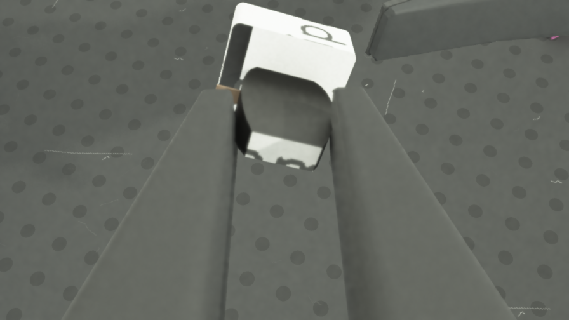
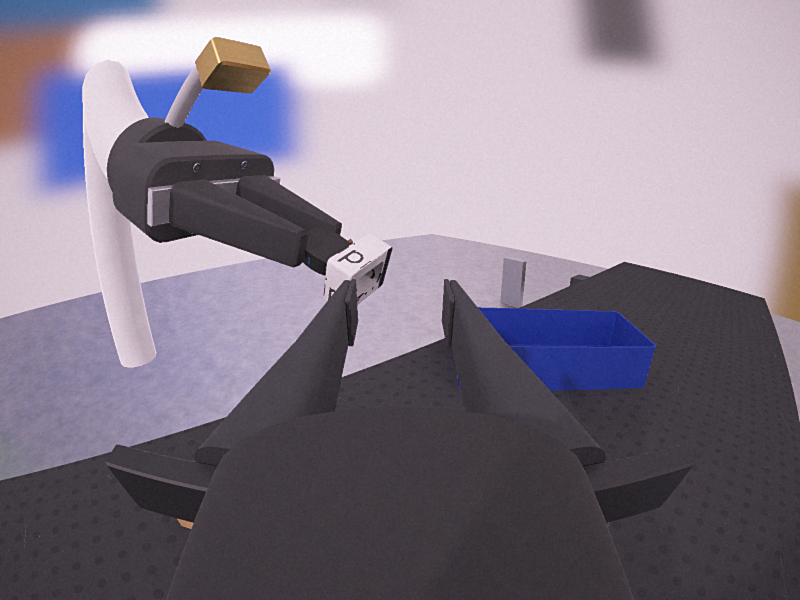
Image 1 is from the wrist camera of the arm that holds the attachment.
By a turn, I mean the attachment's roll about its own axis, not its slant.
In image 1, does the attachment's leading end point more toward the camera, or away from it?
Away
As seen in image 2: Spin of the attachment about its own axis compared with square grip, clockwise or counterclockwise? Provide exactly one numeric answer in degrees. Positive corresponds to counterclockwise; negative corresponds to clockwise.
+17
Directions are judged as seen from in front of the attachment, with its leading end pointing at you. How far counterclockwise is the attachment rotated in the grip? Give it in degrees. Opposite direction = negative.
+17
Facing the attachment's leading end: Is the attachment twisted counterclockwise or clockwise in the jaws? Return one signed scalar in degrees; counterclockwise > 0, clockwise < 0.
+17
